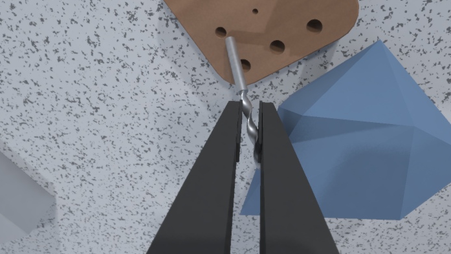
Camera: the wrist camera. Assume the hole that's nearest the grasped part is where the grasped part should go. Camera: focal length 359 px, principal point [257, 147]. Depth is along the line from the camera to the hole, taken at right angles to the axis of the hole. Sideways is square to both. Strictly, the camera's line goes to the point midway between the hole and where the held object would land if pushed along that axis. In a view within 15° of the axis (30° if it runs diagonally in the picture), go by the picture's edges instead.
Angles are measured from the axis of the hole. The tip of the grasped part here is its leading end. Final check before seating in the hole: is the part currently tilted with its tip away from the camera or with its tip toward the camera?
It is tilted with its tip 22.0° toward the camera.
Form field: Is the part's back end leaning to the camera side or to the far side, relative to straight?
The back end leans 22.0° to the far side.
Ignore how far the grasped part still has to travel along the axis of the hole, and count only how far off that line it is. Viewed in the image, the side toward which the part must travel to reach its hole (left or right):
Left
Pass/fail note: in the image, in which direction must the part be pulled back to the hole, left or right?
Left
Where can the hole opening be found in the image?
[220, 32]
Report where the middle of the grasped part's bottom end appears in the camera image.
[229, 39]
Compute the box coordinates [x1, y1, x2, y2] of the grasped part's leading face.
[224, 35, 234, 42]
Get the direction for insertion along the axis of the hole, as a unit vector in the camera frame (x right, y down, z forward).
[0.12, -0.62, 0.77]
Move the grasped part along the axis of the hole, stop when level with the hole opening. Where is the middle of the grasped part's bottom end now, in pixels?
[230, 37]
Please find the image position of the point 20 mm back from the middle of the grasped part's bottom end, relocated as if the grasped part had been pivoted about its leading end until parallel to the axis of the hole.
[218, 62]
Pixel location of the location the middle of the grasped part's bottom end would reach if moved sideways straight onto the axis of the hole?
[220, 33]
